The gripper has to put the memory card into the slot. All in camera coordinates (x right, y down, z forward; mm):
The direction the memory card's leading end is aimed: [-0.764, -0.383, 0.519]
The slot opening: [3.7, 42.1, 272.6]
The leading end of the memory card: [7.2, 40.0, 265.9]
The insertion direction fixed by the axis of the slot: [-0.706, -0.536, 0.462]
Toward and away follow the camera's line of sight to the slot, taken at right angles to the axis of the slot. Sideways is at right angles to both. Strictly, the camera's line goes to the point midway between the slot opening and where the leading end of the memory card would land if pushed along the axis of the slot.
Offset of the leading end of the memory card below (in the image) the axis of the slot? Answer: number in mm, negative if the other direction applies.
-3.2
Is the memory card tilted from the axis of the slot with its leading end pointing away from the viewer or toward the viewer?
Away
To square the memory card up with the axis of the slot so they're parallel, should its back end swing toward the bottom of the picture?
Yes
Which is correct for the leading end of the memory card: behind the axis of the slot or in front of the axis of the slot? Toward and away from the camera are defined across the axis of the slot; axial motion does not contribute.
In front
